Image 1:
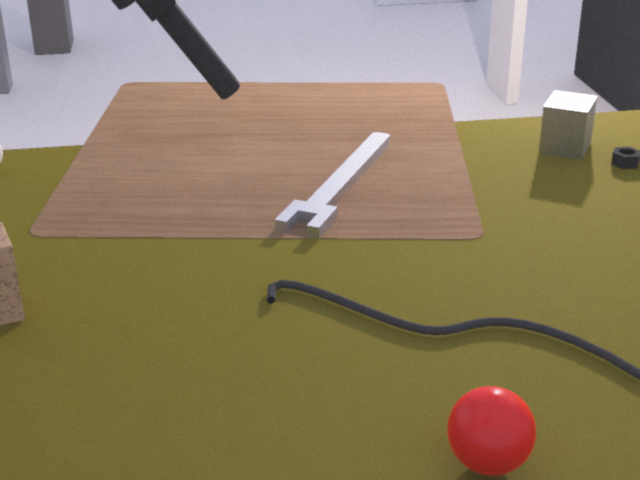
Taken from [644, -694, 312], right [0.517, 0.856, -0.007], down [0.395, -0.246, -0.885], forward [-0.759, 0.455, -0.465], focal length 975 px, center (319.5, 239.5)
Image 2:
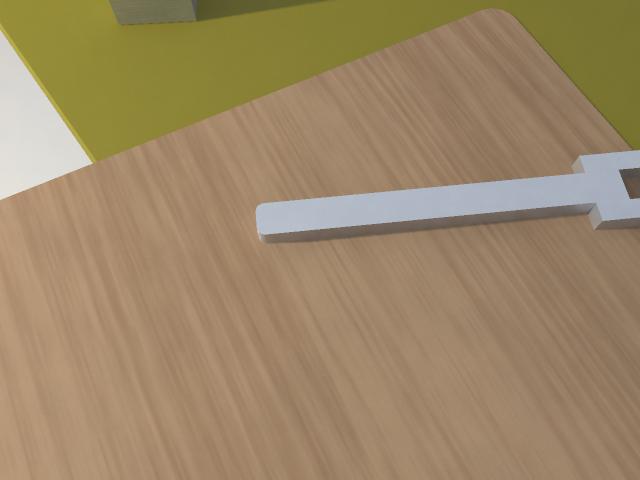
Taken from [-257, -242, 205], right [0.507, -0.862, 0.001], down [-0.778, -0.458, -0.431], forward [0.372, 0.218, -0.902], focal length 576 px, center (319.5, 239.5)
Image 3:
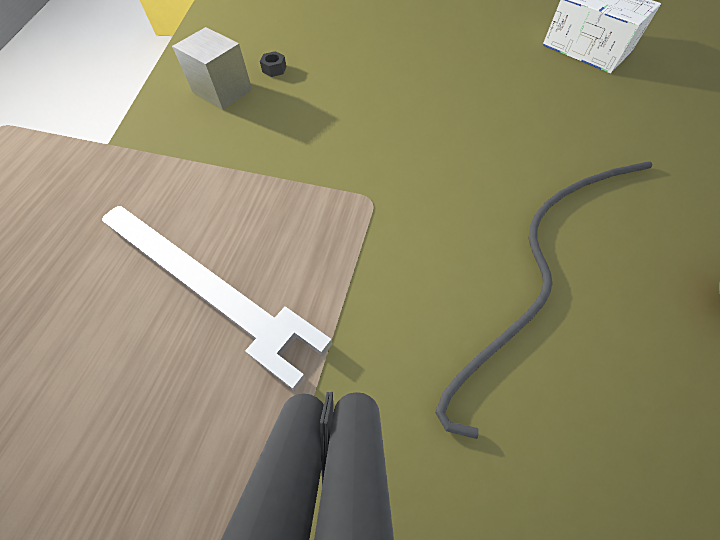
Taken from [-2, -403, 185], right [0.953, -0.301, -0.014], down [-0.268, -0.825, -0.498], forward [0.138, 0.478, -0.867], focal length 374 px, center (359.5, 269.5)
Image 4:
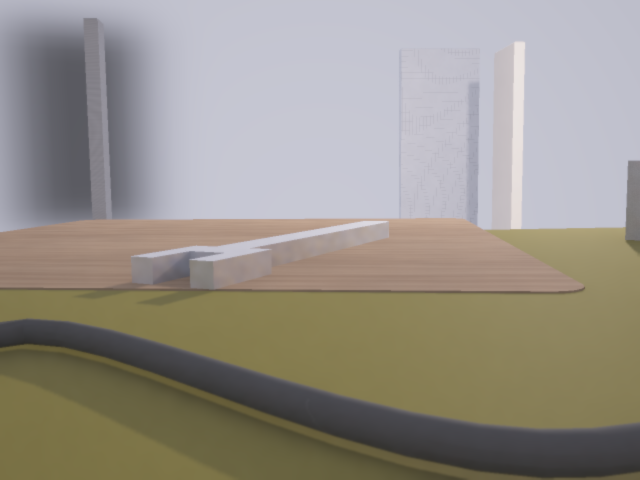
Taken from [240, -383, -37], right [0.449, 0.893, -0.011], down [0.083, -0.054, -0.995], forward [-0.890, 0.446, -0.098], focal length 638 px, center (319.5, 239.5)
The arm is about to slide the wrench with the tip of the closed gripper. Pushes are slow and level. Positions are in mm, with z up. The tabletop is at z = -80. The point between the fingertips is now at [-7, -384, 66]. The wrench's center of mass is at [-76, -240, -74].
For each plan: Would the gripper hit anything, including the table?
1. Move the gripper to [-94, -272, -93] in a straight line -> Yes
